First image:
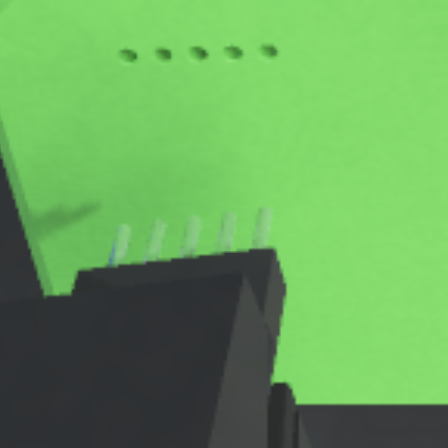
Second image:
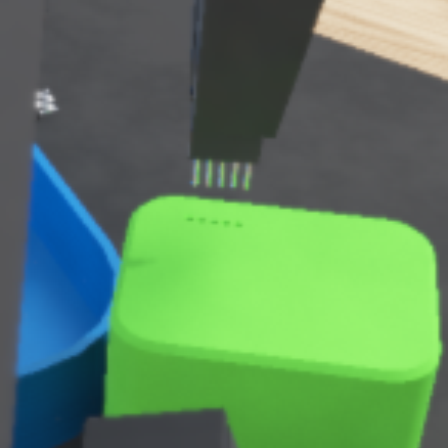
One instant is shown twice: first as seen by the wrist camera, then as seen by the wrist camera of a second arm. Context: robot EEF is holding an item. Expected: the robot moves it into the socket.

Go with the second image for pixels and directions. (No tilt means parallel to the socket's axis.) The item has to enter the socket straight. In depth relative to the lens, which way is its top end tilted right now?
Away from the lens
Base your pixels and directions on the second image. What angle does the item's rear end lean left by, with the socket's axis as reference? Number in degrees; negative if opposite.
-1
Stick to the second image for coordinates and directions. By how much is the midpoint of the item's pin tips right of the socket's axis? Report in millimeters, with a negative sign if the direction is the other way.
1
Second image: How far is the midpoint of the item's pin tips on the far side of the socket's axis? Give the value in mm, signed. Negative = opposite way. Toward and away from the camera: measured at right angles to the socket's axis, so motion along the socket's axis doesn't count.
-4
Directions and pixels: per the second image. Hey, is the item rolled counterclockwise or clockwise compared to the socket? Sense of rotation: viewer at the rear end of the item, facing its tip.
counterclockwise
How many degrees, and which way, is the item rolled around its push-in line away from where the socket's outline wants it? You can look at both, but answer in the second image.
7° counterclockwise.
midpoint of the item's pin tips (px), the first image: (194, 221)
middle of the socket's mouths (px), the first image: (197, 55)
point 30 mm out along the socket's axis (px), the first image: (137, 380)
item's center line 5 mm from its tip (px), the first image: (184, 267)
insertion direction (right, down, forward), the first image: [0.12, -0.78, 0.62]
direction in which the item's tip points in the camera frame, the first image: [0.13, -0.68, 0.72]
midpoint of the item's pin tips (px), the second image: (220, 185)
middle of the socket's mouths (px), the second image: (213, 221)
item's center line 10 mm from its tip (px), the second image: (225, 140)
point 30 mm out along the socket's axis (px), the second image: (226, 96)
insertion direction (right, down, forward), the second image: [-0.04, 0.79, 0.61]
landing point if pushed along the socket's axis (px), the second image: (215, 234)
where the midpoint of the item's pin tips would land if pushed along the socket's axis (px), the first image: (214, 100)
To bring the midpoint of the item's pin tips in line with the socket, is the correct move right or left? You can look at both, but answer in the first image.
left
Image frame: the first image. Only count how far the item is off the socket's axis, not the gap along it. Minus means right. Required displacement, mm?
2 mm
